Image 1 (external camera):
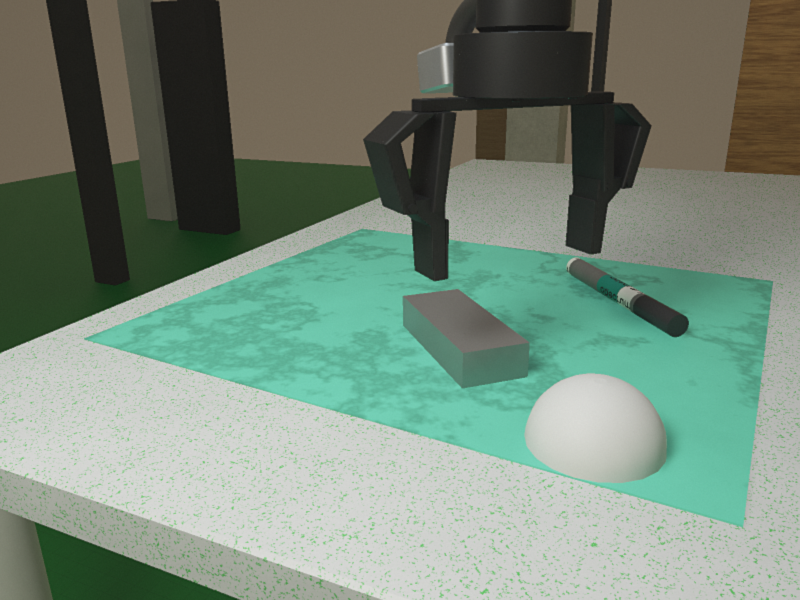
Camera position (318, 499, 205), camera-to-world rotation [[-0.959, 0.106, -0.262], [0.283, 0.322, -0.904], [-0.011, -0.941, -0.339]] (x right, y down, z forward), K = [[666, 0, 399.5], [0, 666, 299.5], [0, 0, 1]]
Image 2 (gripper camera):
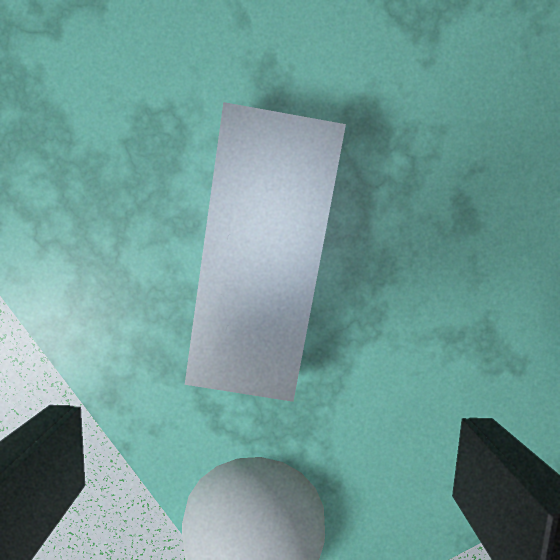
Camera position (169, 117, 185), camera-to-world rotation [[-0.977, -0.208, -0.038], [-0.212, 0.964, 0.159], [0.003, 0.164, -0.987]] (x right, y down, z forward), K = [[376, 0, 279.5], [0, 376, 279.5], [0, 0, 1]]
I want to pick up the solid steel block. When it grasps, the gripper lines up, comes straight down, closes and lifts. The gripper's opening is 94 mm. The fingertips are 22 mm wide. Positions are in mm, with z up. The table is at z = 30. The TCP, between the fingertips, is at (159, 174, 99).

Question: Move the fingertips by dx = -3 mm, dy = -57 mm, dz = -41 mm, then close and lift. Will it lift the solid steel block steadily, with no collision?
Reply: No.

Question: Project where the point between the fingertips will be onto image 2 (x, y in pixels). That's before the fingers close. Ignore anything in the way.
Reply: (316, 228)

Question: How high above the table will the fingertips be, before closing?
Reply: 28 mm
